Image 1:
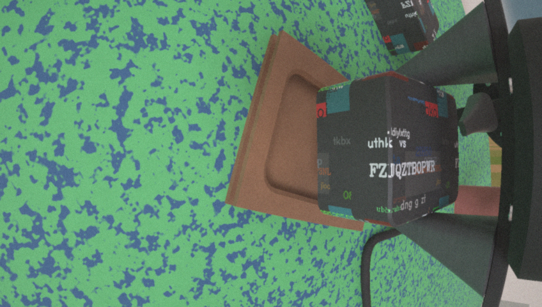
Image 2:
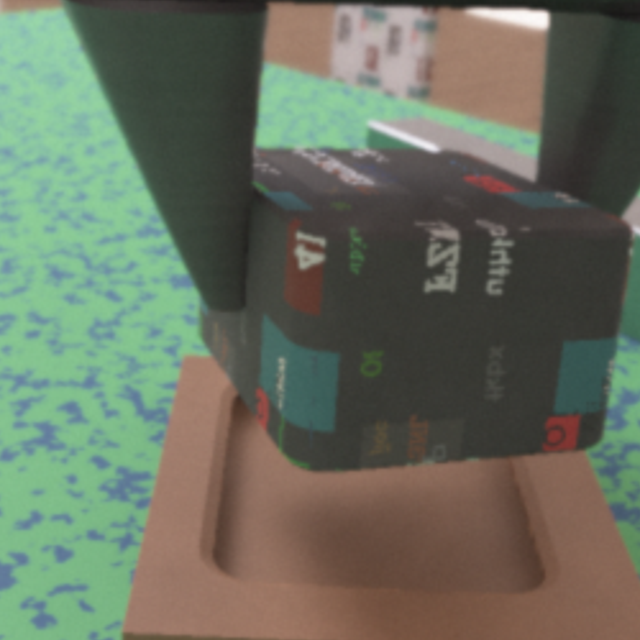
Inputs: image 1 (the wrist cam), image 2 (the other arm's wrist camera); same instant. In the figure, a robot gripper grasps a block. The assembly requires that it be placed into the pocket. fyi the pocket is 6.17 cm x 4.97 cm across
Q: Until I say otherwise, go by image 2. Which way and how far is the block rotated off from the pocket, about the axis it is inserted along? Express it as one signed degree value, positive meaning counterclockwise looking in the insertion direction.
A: +17.5°

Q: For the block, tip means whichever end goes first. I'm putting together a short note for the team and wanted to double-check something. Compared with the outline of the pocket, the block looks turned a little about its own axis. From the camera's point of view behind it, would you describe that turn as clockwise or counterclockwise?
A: Counterclockwise

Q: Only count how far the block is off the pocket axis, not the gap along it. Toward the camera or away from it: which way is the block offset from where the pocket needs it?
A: Toward

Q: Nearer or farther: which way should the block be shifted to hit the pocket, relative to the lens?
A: Farther

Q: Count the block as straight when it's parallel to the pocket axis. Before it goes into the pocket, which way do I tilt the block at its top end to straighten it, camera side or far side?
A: Camera side
